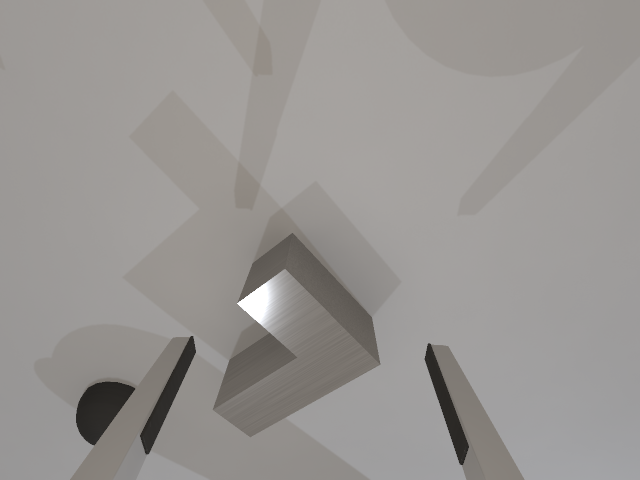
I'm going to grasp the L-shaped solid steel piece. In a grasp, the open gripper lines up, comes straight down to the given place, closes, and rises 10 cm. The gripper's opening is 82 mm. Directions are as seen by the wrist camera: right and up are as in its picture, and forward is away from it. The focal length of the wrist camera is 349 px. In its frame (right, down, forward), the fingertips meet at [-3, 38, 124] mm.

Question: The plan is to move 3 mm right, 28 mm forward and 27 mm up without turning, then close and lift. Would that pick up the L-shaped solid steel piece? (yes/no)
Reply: no

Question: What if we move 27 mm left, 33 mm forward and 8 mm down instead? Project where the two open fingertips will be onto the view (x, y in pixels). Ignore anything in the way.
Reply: [161, 339] and [344, 345]

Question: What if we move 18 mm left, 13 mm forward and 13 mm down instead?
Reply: [160, 367] and [369, 374]

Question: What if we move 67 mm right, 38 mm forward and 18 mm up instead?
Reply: [368, 280] and [545, 285]
